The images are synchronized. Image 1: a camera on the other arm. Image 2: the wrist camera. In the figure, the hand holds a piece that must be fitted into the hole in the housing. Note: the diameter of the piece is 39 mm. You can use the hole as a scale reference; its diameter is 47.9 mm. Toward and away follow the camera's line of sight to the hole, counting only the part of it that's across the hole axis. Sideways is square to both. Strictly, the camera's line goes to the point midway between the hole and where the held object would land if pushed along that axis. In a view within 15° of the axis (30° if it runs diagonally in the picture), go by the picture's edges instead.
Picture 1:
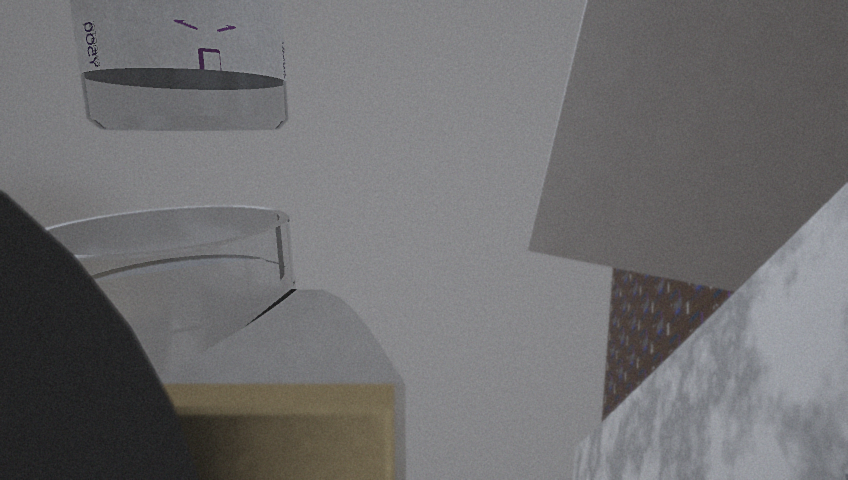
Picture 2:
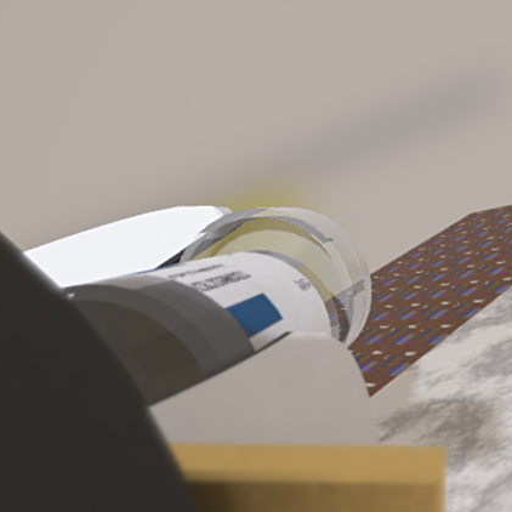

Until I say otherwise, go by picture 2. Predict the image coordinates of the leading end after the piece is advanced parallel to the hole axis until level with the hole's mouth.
(292, 311)

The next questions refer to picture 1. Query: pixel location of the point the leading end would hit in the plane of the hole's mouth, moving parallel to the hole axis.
(207, 219)

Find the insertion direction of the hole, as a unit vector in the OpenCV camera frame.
[0.02, 0.97, 0.23]

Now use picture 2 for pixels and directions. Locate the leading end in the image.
(264, 326)

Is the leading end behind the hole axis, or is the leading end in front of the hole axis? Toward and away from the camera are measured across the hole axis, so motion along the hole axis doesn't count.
In front

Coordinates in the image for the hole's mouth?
(263, 300)

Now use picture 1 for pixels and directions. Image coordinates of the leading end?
(196, 129)

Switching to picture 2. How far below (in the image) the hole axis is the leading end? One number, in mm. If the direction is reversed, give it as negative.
+6.2

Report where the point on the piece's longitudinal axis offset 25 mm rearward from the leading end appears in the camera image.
(222, 349)

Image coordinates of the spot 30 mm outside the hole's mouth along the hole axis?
(212, 322)

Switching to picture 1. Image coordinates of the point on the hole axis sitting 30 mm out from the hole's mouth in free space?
(142, 79)

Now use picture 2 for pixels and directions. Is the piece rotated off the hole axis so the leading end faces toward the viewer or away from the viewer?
Away

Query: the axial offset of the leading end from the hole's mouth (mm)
19.9 mm

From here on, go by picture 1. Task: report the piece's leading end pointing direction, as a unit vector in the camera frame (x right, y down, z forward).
[0.01, 0.98, 0.20]

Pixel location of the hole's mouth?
(164, 225)

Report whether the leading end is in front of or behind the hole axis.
Behind

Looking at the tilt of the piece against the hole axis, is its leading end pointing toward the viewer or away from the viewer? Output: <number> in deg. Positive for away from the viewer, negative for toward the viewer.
-2

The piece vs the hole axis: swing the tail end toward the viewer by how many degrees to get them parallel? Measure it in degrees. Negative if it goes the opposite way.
+2

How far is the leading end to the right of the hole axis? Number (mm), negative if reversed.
+8.7

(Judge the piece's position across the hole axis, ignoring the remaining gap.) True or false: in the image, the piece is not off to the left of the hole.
True
